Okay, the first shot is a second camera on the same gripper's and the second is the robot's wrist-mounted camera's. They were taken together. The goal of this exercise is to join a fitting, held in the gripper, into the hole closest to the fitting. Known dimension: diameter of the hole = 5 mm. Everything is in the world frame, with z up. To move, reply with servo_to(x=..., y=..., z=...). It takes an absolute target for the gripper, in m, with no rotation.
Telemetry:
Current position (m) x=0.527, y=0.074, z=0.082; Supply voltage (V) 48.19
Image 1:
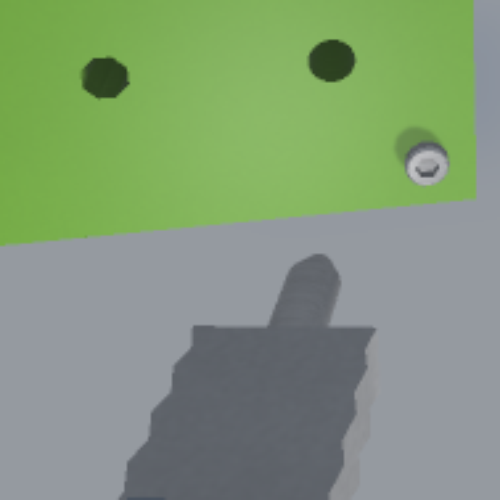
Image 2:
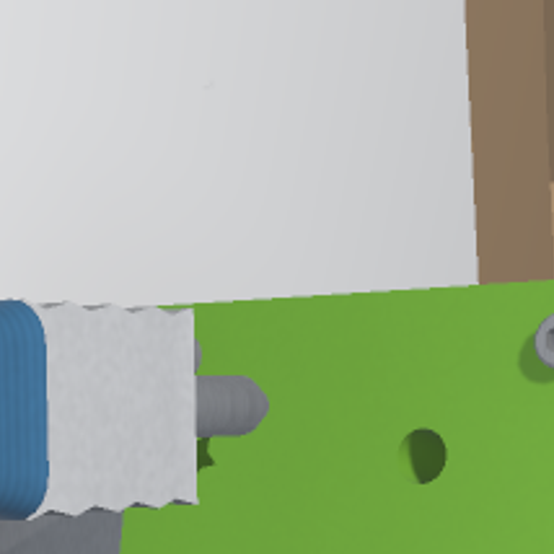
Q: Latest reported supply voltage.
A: 48.19 V
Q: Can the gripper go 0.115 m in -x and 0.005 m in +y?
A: servo_to(x=0.412, y=0.079, z=0.082)
